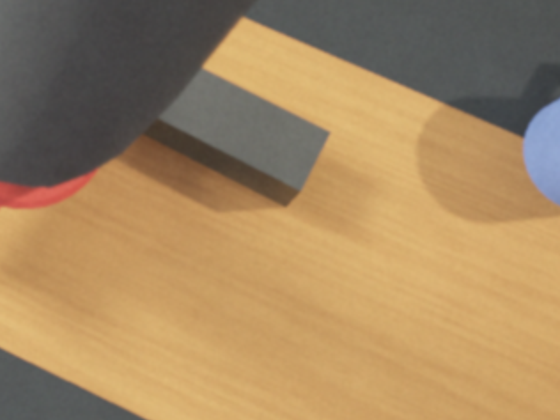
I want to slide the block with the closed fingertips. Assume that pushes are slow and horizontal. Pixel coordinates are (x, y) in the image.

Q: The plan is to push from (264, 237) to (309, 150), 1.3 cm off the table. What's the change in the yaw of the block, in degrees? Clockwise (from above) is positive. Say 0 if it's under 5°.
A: -29
